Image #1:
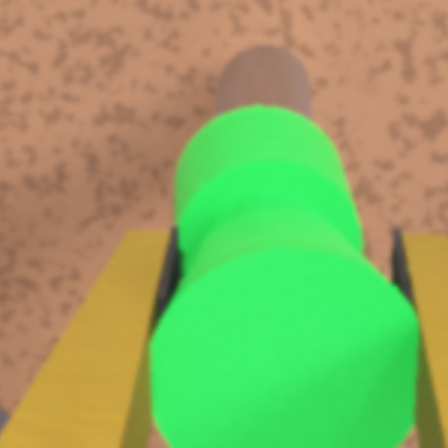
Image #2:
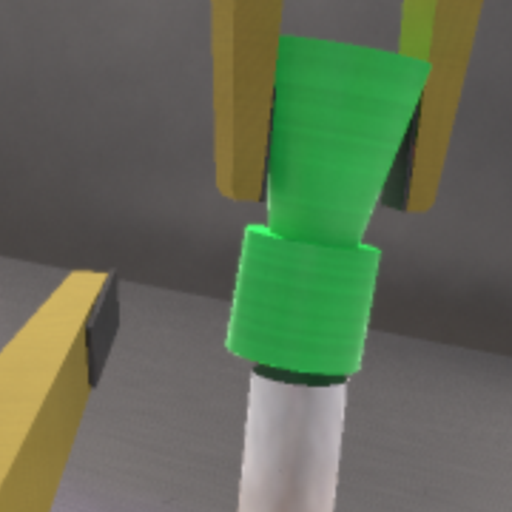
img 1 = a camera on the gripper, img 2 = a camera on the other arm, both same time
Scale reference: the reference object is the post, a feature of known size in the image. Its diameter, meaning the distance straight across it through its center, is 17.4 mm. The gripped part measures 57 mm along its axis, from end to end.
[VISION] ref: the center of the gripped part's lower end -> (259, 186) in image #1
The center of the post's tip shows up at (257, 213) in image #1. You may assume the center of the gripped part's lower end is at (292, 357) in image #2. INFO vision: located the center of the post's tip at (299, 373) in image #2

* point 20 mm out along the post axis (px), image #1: (253, 271)
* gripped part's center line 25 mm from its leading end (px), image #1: (270, 257)
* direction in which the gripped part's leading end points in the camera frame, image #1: [-0.04, -0.38, 0.92]
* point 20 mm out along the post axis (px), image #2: (311, 264)
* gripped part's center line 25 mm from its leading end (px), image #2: (315, 224)
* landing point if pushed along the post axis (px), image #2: (291, 366)
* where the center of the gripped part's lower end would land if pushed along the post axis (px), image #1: (259, 182)
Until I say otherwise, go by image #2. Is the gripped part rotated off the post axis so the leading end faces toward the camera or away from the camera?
toward
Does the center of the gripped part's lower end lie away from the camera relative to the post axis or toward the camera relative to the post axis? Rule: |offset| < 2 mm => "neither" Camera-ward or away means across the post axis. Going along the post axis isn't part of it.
away
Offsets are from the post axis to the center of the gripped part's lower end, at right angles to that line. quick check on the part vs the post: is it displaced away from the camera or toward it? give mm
away from the camera, 4.8 mm
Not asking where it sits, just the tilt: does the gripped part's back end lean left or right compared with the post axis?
right
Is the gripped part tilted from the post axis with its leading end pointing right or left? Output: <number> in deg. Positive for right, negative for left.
-4.1
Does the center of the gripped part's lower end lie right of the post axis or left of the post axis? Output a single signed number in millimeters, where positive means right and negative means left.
-1.7
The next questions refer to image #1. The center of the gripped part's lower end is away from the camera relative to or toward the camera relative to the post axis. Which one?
toward
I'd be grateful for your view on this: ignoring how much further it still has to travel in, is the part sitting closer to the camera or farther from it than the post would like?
closer
